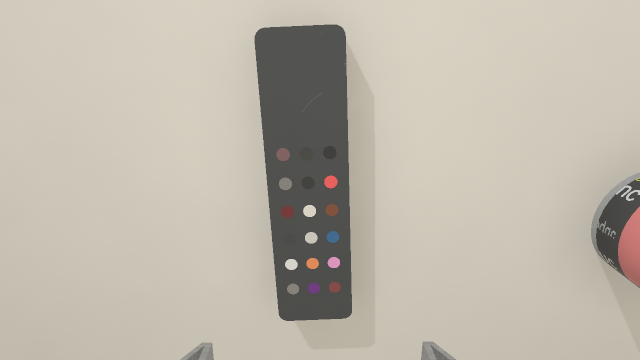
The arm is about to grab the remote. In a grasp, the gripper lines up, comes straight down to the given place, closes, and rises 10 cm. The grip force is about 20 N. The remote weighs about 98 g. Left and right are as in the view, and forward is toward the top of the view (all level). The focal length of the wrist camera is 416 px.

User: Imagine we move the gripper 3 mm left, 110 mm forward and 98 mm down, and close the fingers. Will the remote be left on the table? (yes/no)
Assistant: no

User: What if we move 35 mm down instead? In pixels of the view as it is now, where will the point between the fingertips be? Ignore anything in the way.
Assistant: (317, 295)

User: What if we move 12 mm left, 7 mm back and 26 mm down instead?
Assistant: (289, 322)

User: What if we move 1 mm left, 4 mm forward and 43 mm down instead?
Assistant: (314, 278)
